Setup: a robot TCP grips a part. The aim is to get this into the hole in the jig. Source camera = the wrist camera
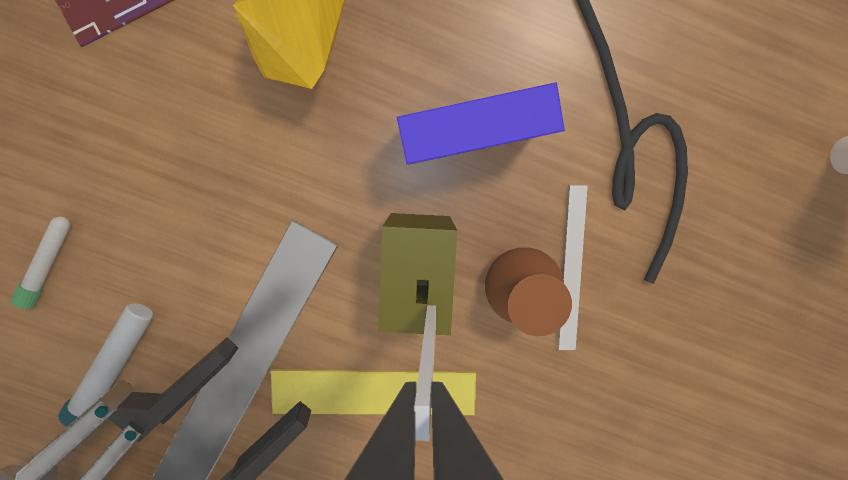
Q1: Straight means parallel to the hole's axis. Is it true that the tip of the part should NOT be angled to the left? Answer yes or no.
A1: no
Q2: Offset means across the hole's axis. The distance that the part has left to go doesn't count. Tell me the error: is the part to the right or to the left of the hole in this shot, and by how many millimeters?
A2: To the right, 3.5 millimeters
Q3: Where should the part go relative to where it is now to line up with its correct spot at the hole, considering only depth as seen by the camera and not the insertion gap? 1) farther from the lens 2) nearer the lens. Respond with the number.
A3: 2
